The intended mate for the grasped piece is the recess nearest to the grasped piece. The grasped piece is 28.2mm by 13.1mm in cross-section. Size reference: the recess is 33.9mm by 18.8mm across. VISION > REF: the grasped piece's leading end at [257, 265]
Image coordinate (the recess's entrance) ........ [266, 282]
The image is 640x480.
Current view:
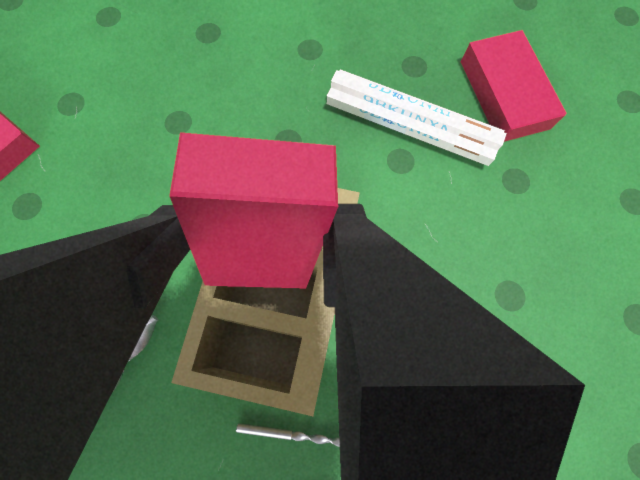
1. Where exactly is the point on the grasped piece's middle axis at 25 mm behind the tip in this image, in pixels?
[257, 229]
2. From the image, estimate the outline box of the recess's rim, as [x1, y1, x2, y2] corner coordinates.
[213, 247, 318, 318]
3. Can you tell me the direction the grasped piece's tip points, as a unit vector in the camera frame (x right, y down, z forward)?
[-0.16, 0.41, 0.90]
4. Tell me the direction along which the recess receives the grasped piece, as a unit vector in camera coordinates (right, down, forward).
[-0.01, 0.28, 0.96]
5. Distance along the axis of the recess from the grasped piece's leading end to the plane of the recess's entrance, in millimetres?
Unclear from nearly end-on: probably 24 to 39 mm. A look from the side would settle it.
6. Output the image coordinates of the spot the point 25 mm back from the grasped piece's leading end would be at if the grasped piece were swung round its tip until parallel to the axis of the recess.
[240, 243]
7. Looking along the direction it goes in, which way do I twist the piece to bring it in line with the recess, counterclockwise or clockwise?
Twist it 13° clockwise.
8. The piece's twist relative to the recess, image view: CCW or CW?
CCW
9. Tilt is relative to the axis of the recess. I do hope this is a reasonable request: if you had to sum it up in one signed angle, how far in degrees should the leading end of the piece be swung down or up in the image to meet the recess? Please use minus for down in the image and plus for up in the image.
+8°
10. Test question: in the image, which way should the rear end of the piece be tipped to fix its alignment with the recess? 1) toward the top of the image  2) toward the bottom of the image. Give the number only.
2
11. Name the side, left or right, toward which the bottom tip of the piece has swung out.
left
